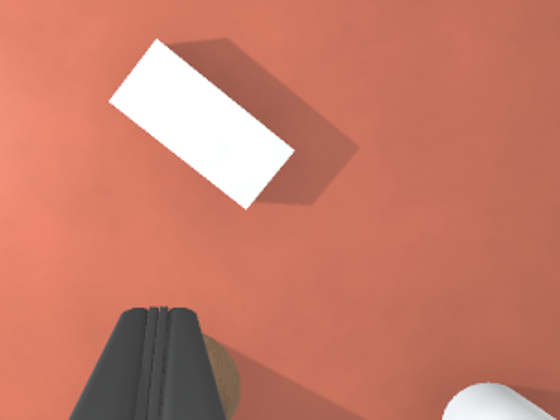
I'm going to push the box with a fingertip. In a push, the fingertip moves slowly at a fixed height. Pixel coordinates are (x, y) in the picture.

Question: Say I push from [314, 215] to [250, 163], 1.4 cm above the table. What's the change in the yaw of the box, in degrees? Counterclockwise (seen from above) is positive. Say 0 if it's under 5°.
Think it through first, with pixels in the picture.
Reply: In the picture, it goes mostly left.
The center of mass is at [202, 125].
The push's line passes through the center of mass.
Pushing left, through the center of mass, slides it with almost no turn.
Answer: 0
